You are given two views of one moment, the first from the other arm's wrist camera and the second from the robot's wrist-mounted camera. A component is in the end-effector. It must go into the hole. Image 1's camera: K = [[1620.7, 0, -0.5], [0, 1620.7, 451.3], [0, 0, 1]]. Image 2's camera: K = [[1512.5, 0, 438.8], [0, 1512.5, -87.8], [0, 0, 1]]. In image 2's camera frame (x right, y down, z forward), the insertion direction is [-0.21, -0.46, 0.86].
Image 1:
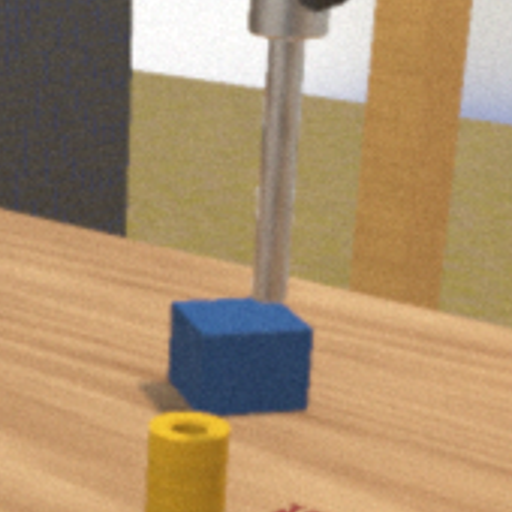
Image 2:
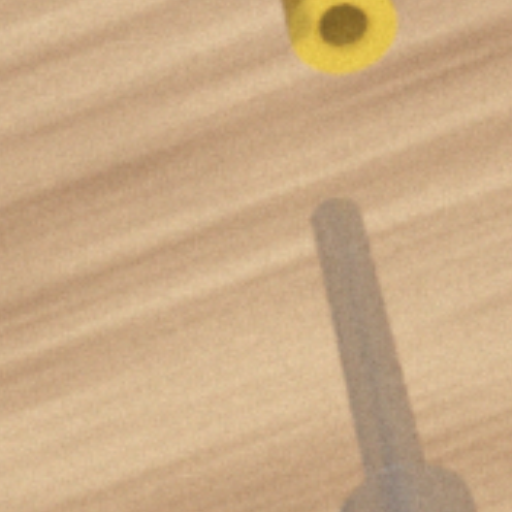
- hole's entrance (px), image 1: (189, 426)
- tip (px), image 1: (268, 298)
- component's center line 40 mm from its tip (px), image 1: (287, 37)
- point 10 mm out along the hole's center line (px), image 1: (192, 367)
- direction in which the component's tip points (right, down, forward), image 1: [0.00, 0.92, 0.38]
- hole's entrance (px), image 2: (343, 27)
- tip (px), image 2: (335, 216)
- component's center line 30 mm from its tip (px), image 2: (383, 420)
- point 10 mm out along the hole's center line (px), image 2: (357, 74)
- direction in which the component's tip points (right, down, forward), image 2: [-0.21, -0.46, 0.86]
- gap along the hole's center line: 21.0 mm
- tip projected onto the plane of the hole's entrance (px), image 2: (310, 107)
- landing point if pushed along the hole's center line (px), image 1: (260, 423)
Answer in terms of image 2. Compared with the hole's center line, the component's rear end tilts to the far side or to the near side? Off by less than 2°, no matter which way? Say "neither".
neither
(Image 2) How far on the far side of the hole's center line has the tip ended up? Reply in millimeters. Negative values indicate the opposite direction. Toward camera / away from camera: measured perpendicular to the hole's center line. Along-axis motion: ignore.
9.9
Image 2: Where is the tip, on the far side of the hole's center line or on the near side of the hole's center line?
far side
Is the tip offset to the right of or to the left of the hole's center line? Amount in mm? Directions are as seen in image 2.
left, 6.3 mm
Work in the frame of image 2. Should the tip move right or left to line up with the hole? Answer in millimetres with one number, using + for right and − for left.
6.3
